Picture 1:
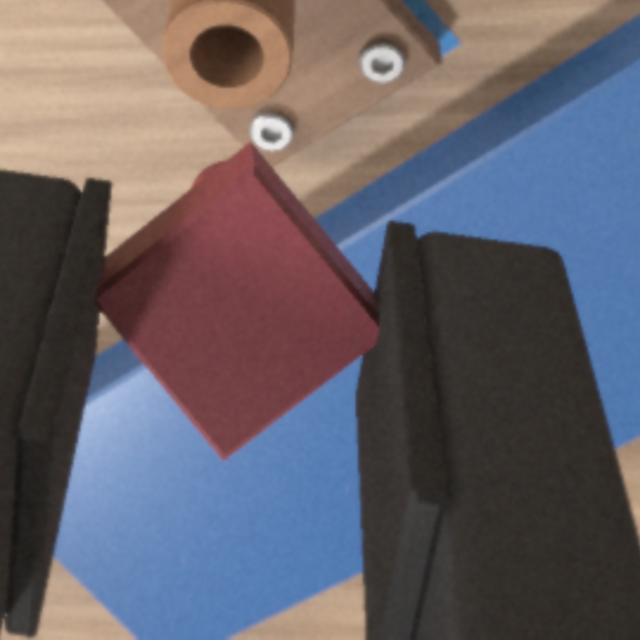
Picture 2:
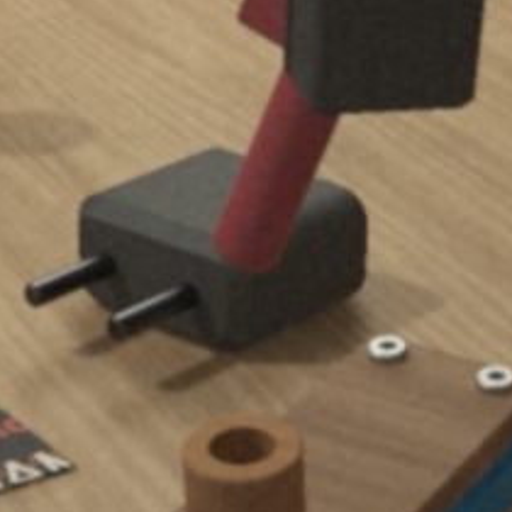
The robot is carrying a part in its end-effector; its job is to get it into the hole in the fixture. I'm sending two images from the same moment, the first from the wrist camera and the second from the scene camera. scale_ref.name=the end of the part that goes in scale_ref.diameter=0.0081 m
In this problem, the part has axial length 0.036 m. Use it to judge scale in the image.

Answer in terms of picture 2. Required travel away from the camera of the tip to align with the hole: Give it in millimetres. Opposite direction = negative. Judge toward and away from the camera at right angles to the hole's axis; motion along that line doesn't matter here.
1.8

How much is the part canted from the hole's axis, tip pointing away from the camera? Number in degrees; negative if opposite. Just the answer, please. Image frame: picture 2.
-2

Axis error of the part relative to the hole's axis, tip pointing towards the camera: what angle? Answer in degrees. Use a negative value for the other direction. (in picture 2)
2

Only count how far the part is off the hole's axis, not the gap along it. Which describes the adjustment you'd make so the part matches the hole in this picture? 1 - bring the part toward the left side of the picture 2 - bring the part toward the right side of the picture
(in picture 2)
1

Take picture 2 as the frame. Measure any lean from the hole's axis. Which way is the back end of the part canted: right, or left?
It's canted right.

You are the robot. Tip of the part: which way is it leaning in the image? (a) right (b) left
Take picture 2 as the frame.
b

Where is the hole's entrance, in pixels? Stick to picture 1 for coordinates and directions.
[226, 56]

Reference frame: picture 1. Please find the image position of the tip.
[229, 198]

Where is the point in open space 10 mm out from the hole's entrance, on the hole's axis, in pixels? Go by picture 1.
[221, 105]

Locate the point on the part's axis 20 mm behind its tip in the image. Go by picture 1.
[234, 256]

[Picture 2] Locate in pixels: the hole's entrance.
[242, 445]

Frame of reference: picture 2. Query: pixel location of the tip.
[241, 257]

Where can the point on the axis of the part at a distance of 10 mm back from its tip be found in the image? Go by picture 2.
[273, 181]

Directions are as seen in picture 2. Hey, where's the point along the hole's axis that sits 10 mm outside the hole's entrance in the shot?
[238, 376]

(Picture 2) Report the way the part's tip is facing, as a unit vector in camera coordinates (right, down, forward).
[-0.35, 0.79, 0.51]

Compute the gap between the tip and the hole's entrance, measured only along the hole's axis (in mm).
27.1 mm

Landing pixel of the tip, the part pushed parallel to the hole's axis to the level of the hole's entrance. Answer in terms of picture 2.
[251, 453]

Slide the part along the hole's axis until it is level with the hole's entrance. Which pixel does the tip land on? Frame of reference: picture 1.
[244, 52]

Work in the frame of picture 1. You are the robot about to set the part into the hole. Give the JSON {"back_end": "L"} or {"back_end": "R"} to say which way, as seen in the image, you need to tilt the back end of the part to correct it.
{"back_end": "L"}
